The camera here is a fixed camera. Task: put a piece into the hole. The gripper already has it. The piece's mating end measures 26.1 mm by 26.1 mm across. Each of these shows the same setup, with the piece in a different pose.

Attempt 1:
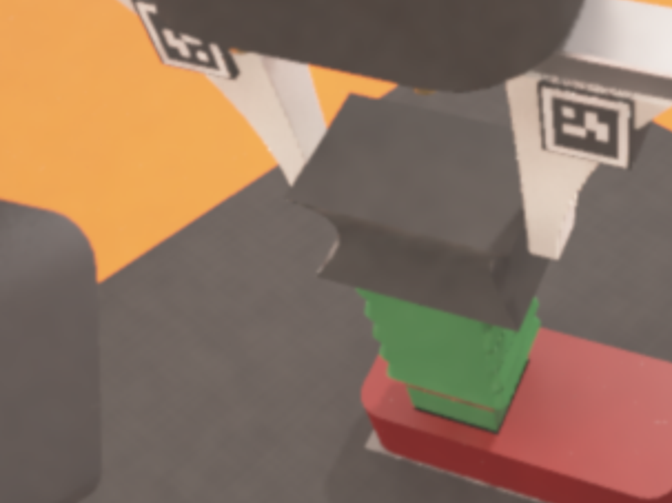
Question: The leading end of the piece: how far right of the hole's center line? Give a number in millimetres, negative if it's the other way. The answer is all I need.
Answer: 0.0
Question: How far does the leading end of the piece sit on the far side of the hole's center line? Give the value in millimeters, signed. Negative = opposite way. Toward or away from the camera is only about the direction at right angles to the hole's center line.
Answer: 0.0
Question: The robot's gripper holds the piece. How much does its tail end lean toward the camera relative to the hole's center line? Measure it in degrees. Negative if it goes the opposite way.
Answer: 0
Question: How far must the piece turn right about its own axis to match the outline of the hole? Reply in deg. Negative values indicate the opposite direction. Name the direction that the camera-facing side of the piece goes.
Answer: 0
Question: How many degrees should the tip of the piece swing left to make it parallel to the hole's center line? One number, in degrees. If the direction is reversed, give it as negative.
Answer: 0
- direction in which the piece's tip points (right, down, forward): [0.07, 0.53, 0.85]

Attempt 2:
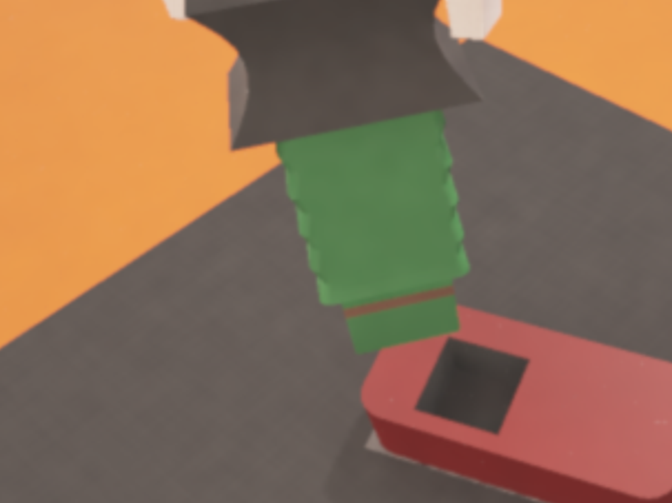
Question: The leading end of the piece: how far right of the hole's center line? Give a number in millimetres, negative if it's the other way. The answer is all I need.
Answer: -13.4
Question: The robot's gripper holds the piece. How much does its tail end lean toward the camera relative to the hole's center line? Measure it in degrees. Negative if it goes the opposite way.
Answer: -14
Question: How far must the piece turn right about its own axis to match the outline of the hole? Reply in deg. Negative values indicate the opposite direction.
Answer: -35
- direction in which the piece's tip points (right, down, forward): [0.09, 0.72, 0.69]

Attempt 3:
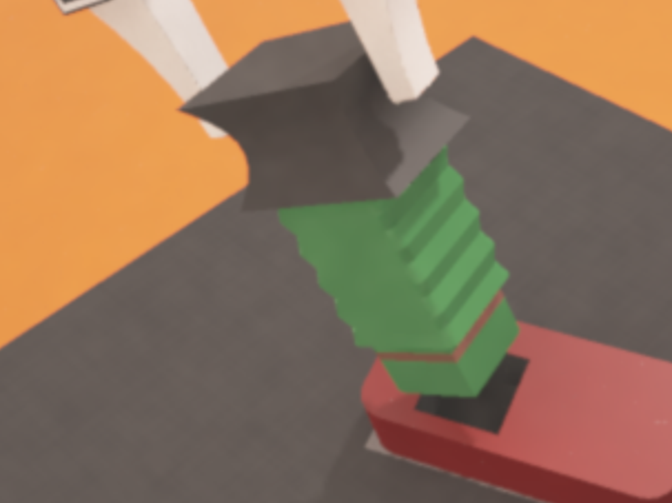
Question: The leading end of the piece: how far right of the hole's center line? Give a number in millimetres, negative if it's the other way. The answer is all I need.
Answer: -1.7
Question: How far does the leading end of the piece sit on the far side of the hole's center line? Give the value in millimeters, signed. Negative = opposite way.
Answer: -4.6
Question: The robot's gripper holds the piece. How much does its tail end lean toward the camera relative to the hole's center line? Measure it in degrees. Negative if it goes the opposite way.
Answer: -25
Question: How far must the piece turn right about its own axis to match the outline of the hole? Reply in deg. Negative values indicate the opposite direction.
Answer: 3
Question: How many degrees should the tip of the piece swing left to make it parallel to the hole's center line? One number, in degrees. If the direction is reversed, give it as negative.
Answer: 13
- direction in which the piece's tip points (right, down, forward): [0.37, 0.75, 0.54]
